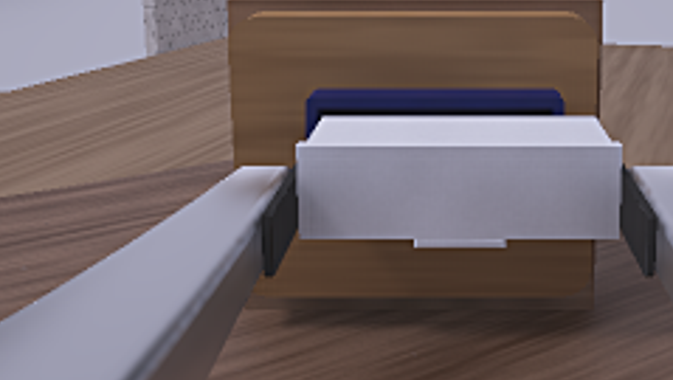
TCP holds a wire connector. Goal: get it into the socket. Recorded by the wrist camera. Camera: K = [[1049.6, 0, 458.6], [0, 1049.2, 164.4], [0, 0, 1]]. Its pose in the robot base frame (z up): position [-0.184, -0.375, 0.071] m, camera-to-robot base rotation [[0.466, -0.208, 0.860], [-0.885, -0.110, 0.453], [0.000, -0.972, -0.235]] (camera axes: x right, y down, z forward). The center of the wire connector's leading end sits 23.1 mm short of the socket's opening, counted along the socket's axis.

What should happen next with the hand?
Shift the wire connector 3.8 mm to the left and 3.5 mm toward the bottom of the picture. Then push it straight in.
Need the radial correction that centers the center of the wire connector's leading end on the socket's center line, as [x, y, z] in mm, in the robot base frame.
[-1.8, 3.4, -3.5]
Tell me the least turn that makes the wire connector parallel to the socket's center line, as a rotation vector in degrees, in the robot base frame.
[0, 0, 0]
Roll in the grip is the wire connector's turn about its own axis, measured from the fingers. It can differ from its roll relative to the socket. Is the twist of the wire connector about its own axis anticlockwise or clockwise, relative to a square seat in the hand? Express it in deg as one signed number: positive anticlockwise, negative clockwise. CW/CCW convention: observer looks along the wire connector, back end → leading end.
0
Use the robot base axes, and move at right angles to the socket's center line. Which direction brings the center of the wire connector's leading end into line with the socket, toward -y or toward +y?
+y
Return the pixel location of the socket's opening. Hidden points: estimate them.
(435,144)
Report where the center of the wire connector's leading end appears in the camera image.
(459,155)
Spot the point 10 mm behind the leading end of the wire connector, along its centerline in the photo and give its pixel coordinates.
(459,174)
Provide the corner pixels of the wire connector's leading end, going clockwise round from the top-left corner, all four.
(323,116), (595,116), (592,194), (325,194)
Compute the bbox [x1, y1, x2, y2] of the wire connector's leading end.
[323, 116, 595, 194]
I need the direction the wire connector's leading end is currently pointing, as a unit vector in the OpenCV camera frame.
[0.00, -0.24, 0.97]
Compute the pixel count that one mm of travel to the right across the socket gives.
6.3
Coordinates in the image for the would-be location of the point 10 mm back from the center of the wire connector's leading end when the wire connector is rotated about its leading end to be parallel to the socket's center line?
(459,173)
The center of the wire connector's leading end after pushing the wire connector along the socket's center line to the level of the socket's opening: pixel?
(459,122)
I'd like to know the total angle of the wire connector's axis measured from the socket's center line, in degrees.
0
